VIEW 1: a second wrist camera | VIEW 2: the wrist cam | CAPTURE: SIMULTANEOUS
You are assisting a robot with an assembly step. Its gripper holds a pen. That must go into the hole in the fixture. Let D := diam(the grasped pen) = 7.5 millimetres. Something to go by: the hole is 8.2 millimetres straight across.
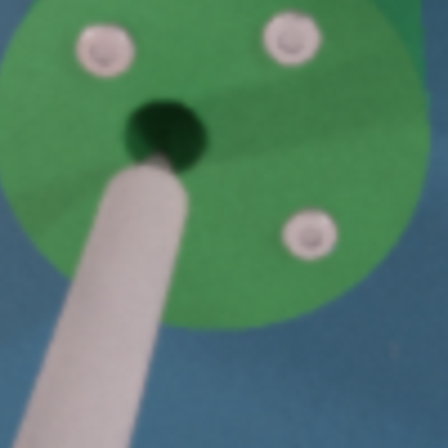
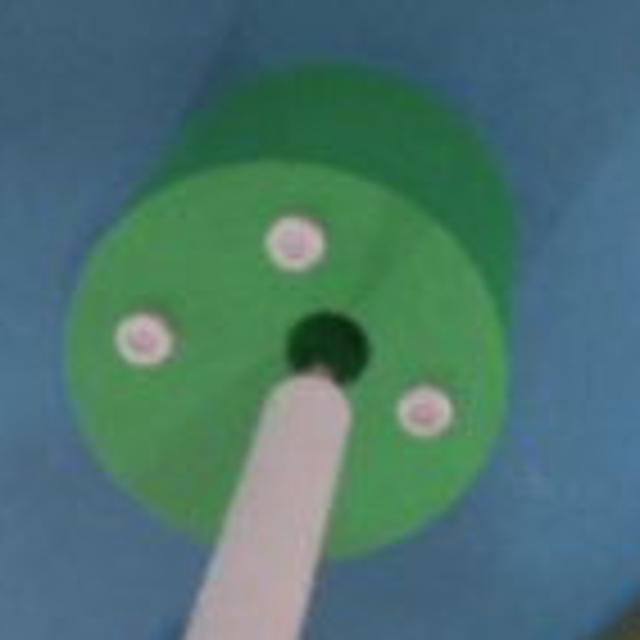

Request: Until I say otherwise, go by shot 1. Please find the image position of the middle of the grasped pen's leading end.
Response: (160, 154)
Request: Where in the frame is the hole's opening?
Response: (164, 139)
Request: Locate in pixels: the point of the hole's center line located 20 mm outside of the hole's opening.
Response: (137, 234)
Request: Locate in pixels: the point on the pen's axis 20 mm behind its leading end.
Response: (130, 253)
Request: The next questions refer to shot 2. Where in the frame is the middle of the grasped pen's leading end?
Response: (322, 364)
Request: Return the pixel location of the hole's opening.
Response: (327, 351)
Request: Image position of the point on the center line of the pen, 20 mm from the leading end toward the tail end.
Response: (293, 464)
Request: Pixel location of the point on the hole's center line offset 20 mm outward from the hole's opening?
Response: (298, 448)
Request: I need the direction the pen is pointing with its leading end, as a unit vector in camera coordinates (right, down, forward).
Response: [-0.04, -0.36, 0.93]
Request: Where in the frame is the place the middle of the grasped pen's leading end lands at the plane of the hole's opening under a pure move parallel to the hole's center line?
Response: (326, 350)
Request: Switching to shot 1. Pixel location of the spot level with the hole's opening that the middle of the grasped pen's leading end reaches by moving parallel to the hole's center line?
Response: (164, 140)
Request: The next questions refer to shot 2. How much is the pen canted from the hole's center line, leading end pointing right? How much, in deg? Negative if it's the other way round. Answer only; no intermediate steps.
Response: -0.2
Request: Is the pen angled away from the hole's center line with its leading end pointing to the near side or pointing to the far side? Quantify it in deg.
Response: 0.1° to the far side
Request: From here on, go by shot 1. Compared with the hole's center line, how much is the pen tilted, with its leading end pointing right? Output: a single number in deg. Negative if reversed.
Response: 0.3
